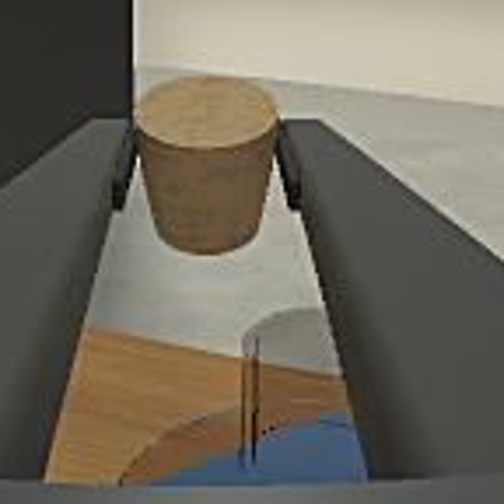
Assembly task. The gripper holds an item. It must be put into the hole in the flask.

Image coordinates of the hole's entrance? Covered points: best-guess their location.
[327, 342]
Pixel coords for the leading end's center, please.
[207, 221]
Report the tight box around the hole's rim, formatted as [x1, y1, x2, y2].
[255, 310, 398, 380]
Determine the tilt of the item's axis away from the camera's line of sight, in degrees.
53
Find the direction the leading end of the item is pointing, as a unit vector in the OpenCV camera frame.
[0.01, 0.85, 0.52]
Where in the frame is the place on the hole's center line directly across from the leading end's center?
[331, 274]
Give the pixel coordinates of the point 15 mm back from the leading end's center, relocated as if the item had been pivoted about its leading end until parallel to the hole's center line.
[207, 143]
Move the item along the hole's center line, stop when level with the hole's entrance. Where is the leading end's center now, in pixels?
[207, 282]
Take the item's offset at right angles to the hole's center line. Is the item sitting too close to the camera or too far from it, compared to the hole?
Too far
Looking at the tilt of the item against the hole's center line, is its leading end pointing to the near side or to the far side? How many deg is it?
17 degrees to the far side
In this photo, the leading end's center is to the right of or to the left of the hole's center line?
left
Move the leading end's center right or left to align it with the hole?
right
